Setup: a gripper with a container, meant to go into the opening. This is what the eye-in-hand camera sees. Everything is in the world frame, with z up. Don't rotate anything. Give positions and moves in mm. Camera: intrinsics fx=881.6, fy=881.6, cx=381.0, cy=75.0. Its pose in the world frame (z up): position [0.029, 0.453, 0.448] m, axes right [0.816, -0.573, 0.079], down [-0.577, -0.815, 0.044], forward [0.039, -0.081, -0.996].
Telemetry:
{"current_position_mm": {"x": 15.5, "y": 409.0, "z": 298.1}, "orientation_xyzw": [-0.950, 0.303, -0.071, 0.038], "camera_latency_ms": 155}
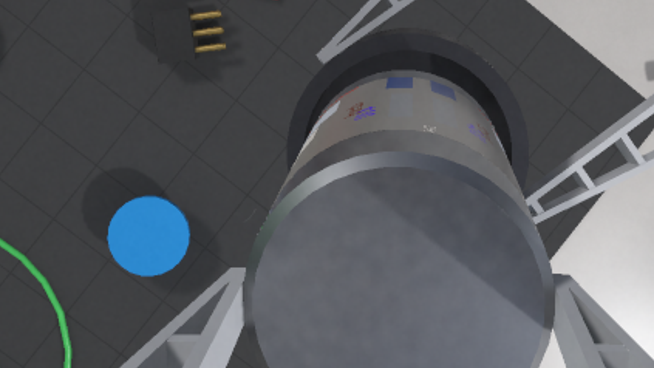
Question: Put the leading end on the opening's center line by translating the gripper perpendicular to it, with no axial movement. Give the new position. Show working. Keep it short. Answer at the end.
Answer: Now at {"x": 15.5, "y": 409.0, "z": 298.1}
Move by {"x": 0.4, "y": -0.9, "z": 0.1}
x: 15.5 + 0.4 = 15.9
y: 409.0 - 0.9 = 408.1
z: 298.1 + 0.1 = 298.2
=> {"x": 15.9, "y": 408.1, "z": 298.2}
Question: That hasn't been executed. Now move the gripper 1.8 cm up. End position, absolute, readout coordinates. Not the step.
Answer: {"x": 15.5, "y": 409.0, "z": 316.1}
